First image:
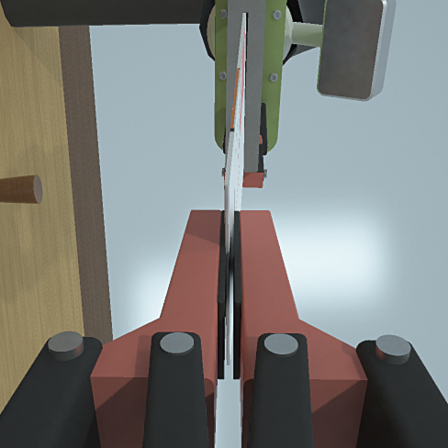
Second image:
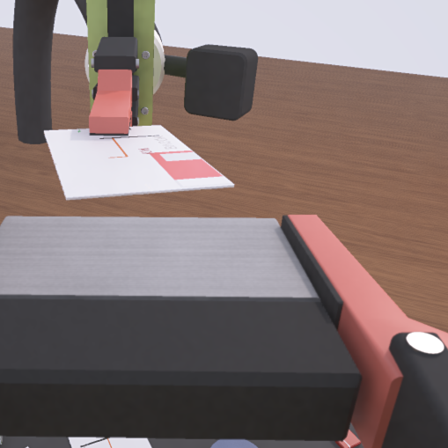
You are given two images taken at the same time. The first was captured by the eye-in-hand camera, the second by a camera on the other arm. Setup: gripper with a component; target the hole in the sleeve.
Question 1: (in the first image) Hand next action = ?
Tilt the component's tail end 15.0 degrees toward the top of the picture, pivoting on its tip. Shift the component 3.7 mm toward the bottom of the picture. Then guide it straight in.
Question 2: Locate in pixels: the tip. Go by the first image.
(243,98)
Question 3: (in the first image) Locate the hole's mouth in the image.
(244,89)
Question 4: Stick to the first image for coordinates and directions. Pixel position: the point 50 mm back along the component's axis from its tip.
(235,189)
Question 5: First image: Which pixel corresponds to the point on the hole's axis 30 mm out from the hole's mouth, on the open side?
(242,107)
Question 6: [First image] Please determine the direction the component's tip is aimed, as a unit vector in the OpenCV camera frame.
[0.06, -0.69, 0.72]
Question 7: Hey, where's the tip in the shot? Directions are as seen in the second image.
(153,192)
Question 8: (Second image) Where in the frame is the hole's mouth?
(140,242)
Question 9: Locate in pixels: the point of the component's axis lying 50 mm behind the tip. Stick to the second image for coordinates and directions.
(120,149)
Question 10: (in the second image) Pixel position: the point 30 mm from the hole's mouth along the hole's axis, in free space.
(141,197)
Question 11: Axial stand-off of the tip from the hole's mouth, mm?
34.2 mm
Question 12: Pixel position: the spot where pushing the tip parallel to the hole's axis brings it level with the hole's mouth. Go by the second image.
(154,241)
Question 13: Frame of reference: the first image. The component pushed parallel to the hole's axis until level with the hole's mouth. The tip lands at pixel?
(244,79)
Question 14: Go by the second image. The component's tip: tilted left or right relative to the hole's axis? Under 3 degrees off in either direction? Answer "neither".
Right
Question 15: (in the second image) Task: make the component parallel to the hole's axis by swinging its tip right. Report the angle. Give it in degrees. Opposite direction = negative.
-15.0
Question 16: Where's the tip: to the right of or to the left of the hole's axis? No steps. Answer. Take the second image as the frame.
Right
